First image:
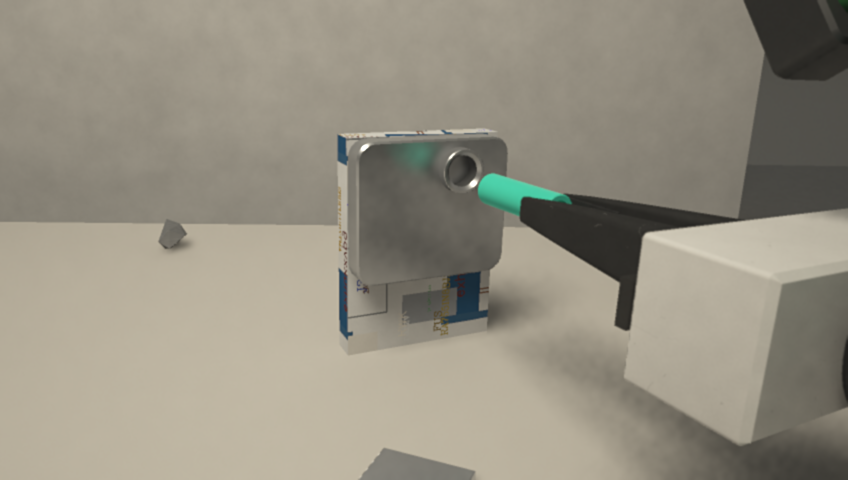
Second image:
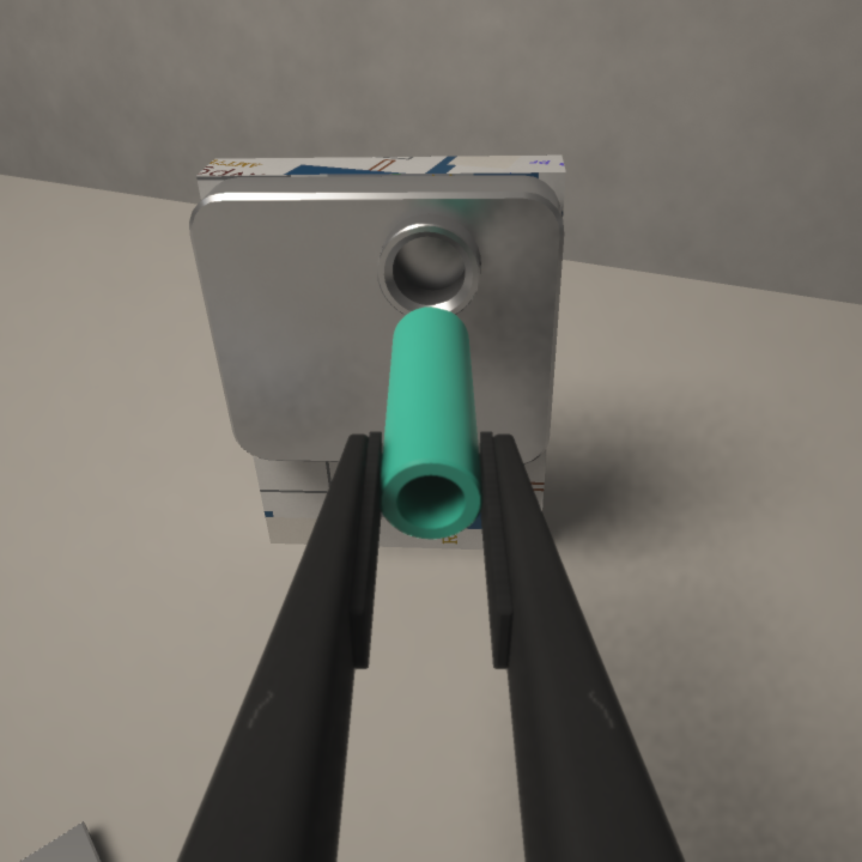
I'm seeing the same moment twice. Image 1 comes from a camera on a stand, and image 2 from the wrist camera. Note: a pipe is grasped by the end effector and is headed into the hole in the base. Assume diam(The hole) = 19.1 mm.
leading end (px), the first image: (491, 189)
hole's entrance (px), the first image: (464, 171)
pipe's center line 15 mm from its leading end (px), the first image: (506, 194)
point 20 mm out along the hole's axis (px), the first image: (481, 178)
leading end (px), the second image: (431, 341)
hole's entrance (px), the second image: (428, 275)
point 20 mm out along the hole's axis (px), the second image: (421, 308)
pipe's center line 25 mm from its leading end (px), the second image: (431, 398)
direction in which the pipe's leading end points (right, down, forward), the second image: [0.00, -0.56, 0.83]
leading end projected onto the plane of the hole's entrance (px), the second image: (438, 293)
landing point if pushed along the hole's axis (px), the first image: (468, 179)

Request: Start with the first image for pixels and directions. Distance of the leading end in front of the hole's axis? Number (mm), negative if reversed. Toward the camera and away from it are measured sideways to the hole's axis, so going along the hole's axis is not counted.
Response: -4.3

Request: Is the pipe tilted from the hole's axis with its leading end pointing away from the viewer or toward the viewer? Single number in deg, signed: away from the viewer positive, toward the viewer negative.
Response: -3.9

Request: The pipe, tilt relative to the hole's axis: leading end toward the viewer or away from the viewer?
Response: toward

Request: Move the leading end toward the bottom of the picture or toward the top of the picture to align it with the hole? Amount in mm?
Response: 3.7 mm up

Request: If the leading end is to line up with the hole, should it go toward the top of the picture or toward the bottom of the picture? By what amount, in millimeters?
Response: 3.7 mm up

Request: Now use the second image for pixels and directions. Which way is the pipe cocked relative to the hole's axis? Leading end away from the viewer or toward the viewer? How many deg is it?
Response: 1.1° away

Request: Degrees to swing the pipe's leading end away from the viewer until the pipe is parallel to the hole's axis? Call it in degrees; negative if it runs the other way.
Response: -1.1
